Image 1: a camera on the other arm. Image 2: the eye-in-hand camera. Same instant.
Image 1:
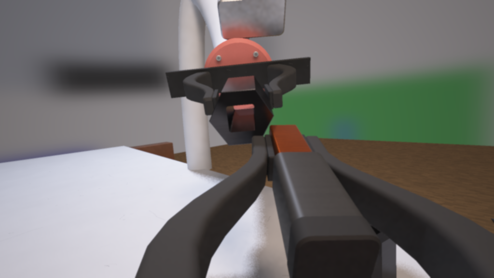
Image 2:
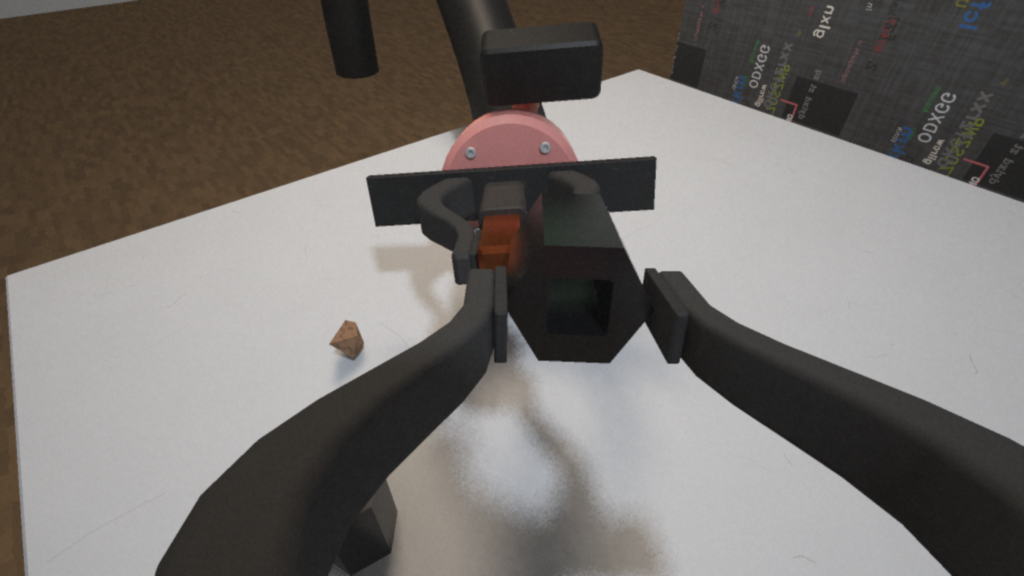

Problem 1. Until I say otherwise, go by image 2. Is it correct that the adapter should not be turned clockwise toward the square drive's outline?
Yes

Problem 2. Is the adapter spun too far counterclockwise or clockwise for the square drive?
Clockwise

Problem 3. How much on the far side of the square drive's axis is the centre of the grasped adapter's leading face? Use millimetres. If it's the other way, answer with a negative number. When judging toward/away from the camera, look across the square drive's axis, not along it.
-7.6

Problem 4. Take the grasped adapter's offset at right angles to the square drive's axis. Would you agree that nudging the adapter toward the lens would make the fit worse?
Yes

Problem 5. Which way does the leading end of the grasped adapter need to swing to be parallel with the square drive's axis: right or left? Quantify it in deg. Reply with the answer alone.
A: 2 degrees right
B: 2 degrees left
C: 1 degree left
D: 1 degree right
B

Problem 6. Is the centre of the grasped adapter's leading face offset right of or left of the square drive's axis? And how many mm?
right, 19.6 mm

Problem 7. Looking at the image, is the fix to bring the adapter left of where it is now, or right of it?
The fix is to bring it left.

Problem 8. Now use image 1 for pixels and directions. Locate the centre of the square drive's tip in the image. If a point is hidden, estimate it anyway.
[281, 136]

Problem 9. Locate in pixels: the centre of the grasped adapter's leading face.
[241, 118]

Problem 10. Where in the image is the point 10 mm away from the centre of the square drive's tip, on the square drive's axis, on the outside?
[278, 128]

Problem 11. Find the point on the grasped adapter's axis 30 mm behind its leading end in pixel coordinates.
[242, 102]

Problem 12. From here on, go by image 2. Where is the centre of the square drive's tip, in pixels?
[500, 268]

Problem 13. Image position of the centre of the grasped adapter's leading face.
[567, 240]

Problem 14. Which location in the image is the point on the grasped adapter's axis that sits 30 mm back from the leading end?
[575, 287]

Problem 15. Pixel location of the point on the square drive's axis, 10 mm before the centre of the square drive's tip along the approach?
[499, 282]

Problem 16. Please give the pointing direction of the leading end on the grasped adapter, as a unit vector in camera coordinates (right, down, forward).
[0.04, -0.43, 0.90]

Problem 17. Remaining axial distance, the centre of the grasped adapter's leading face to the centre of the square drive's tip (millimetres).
2.7 mm

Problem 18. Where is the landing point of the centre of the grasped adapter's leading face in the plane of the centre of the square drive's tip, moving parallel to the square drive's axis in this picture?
[566, 237]

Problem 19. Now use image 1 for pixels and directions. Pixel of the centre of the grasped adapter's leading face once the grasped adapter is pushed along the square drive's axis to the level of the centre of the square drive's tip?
[241, 120]

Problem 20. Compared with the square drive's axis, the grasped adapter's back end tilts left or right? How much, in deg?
right, 2 degrees

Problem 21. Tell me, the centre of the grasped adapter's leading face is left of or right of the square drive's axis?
left
